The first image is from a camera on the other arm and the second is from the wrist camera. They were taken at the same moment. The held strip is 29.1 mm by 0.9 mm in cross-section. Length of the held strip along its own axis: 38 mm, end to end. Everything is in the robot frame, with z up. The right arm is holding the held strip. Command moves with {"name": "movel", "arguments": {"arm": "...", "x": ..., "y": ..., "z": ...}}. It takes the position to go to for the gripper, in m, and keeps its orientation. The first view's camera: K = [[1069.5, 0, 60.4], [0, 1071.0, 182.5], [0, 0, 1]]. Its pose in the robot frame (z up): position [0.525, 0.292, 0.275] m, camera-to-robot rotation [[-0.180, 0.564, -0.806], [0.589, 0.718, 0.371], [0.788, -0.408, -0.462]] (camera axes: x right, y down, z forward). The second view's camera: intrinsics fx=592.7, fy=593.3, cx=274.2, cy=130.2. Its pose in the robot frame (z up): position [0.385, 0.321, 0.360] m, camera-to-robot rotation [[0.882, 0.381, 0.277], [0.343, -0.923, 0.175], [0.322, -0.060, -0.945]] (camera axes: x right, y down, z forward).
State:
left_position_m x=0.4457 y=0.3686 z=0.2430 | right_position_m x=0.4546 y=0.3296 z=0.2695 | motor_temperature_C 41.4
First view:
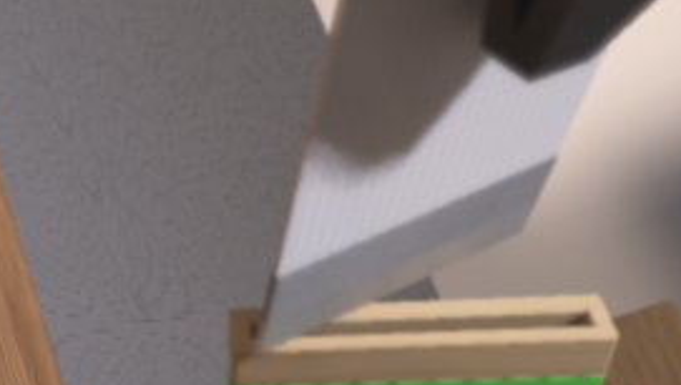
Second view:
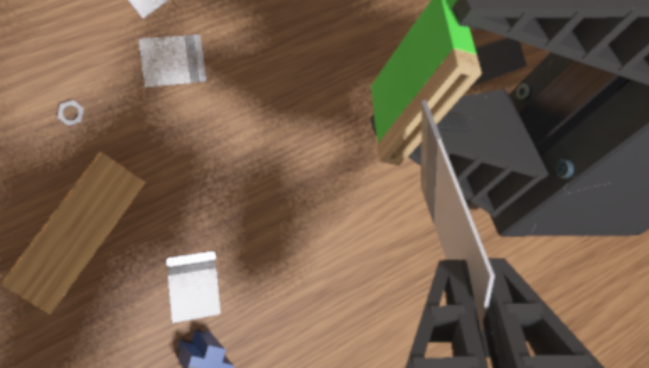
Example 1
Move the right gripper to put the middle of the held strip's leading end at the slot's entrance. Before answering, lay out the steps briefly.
Now at x=0.4546 y=0.3296 z=0.2695
Move by x=-0.0010 y=0.0056 z=-0.0005
x: 0.4546 - 0.0010 = 0.4536
y: 0.3296 + 0.0056 = 0.3352
z: 0.2695 - 0.0005 = 0.2690
Answer: {"name": "movel", "arguments": {"arm": "right", "x": 0.4536, "y": 0.3352, "z": 0.2690}}
